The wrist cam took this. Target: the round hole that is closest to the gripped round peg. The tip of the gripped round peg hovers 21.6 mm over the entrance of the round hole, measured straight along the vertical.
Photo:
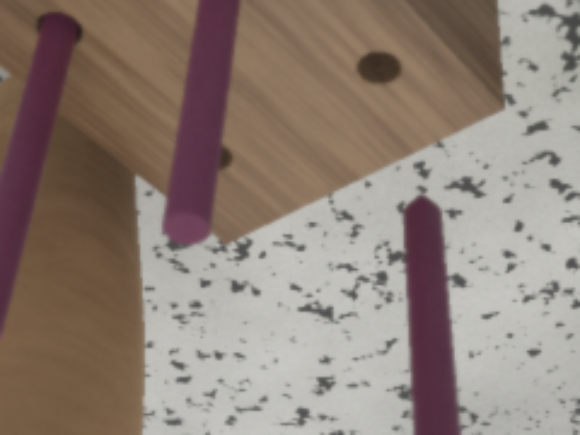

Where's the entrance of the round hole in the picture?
[378, 69]
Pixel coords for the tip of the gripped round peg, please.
[421, 200]
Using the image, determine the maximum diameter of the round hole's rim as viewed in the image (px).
44
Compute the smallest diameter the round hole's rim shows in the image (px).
32
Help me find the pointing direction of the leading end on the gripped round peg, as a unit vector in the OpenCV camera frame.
[0.00, -0.62, 0.78]
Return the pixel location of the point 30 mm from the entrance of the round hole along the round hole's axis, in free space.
[374, 270]
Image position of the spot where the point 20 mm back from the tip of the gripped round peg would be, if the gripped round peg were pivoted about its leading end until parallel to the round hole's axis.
[422, 357]
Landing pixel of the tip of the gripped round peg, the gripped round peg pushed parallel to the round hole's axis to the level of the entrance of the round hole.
[420, 60]
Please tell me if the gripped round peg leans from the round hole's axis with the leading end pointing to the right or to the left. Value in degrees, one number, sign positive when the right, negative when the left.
-2
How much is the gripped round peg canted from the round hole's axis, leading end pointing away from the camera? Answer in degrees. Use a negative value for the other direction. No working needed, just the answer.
+10
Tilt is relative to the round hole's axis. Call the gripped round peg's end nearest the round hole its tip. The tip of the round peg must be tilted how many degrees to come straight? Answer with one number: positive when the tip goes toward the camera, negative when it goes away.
+10°
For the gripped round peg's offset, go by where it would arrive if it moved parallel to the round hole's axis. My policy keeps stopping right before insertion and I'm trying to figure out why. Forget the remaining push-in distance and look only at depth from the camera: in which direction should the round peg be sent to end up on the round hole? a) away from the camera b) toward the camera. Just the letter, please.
a
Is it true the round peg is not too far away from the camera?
Yes
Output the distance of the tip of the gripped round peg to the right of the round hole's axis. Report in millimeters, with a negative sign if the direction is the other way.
+5
